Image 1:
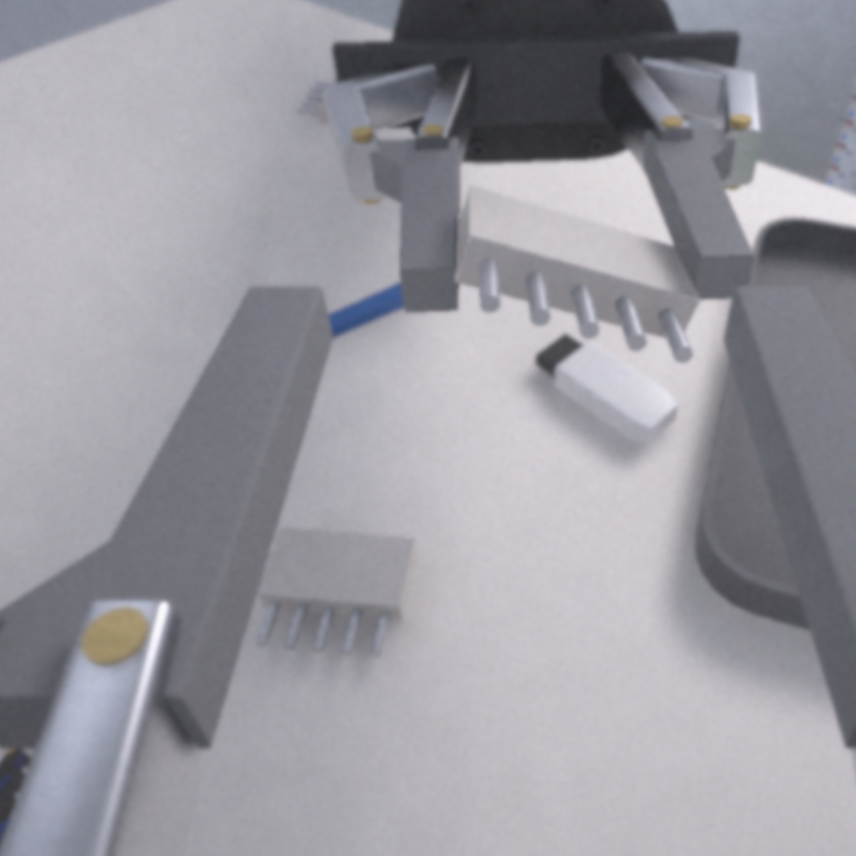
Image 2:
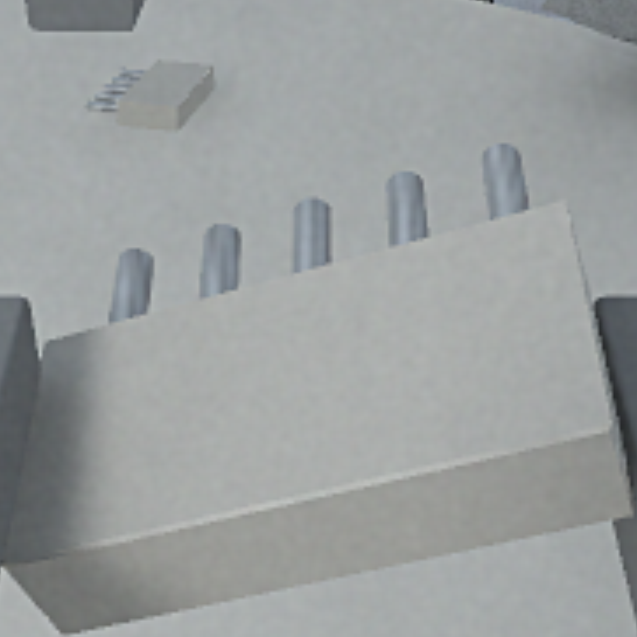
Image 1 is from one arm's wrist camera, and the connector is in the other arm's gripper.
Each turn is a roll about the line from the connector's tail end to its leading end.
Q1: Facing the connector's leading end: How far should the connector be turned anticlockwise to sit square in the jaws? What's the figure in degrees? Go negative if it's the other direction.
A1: +20
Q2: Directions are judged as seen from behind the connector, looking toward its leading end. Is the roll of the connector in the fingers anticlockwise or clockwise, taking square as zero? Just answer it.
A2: Anticlockwise
